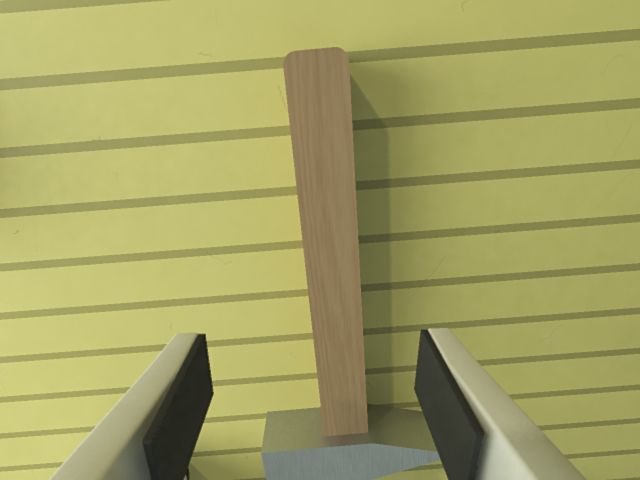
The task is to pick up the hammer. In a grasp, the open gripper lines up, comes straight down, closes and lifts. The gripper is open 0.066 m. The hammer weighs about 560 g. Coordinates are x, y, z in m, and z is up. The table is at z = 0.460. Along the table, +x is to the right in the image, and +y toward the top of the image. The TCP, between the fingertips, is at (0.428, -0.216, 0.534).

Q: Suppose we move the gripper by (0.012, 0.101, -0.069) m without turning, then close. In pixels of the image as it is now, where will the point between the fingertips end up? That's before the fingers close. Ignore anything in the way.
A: (339, 46)

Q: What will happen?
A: It swings in the fingers, since they grip too far from its center of mass.

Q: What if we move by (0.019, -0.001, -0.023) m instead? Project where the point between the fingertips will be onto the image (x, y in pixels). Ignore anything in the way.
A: (363, 323)

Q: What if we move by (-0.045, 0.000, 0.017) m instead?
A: (150, 406)

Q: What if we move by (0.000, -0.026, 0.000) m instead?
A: (314, 423)

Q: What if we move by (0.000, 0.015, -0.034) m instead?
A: (313, 273)

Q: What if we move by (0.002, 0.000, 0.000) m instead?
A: (319, 361)

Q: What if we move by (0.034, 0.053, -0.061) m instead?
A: (391, 167)

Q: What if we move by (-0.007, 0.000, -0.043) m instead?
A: (296, 296)

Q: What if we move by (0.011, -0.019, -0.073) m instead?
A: (332, 300)
